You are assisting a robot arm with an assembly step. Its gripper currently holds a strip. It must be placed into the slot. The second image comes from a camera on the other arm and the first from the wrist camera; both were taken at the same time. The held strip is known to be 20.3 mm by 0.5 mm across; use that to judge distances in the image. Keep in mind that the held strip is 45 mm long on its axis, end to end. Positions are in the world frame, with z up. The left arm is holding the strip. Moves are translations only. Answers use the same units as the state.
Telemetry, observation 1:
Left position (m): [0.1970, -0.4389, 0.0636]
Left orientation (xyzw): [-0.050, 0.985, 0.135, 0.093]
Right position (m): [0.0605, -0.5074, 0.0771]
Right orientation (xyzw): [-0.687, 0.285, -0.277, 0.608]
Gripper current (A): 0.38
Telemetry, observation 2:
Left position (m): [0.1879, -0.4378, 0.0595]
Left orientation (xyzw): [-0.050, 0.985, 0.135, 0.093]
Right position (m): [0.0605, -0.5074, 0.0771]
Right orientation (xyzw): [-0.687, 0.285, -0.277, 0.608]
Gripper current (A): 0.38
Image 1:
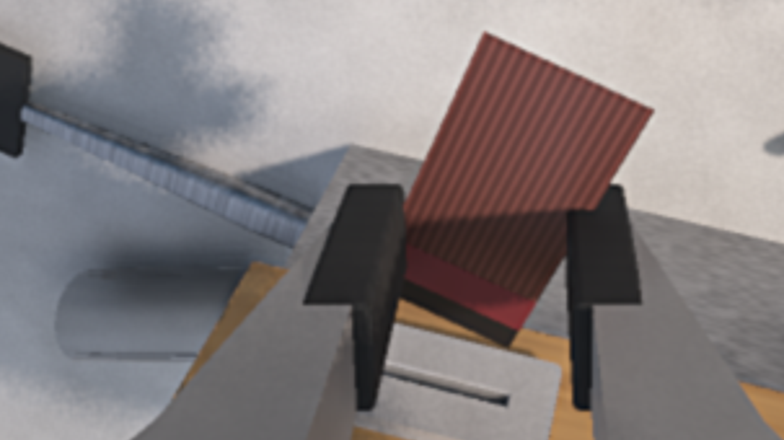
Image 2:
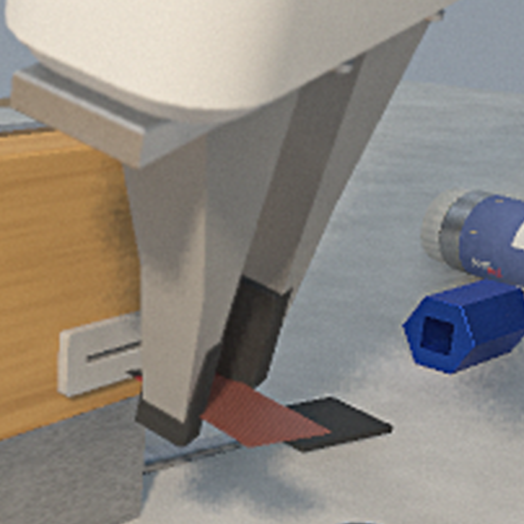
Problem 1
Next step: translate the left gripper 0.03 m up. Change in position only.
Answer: [0.0000, 0.0000, 0.0300]
